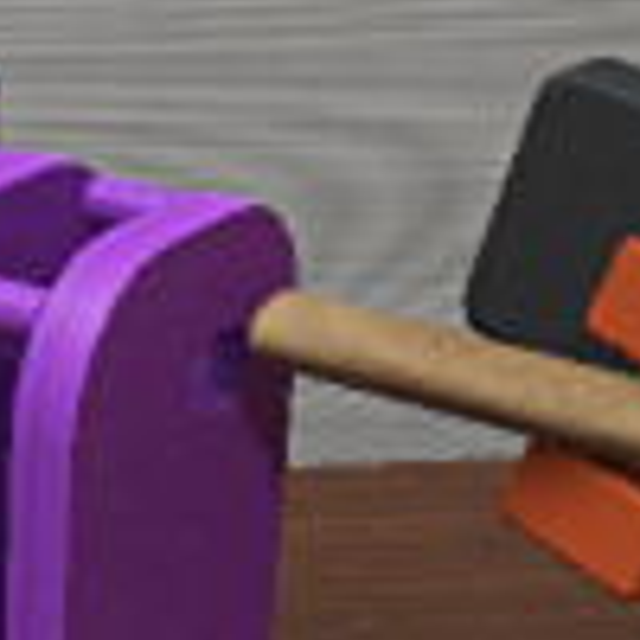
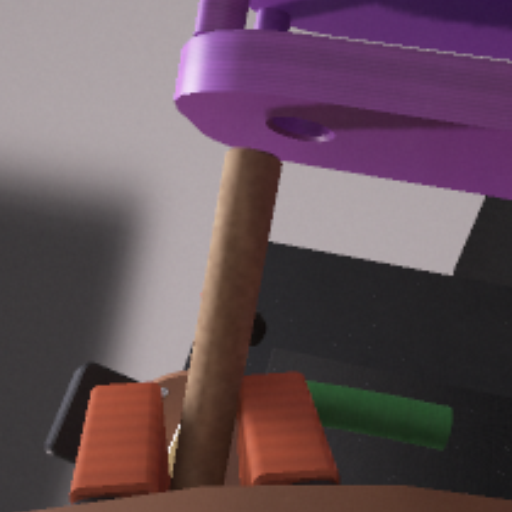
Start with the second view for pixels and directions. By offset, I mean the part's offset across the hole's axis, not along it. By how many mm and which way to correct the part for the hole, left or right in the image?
4.6 mm right
